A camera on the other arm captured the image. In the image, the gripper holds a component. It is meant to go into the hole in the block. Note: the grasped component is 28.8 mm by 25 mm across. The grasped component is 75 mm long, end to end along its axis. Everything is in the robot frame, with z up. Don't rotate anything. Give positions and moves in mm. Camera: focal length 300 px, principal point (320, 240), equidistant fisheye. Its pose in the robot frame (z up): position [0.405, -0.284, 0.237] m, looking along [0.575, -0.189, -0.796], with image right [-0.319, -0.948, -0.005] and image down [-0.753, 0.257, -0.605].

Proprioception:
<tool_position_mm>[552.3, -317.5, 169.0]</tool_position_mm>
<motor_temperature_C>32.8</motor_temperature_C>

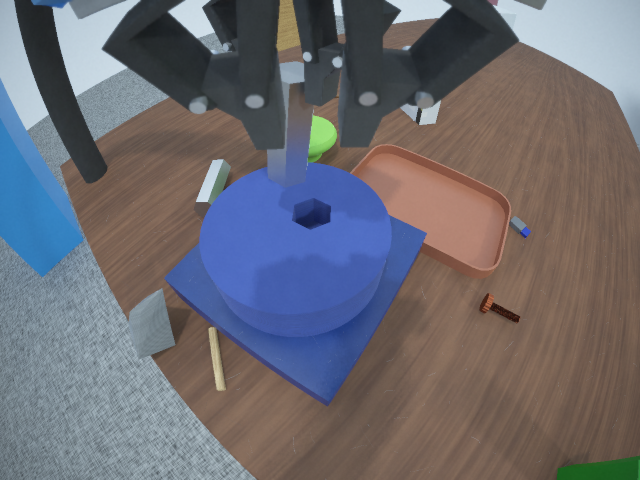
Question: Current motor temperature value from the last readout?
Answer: 32.8 C
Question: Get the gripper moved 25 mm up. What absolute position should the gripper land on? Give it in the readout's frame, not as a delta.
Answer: [552.3, -317.5, 194.0]
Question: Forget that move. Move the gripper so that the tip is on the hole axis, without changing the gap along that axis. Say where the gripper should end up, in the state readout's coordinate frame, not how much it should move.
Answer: [539.8, -329.7, 169.0]
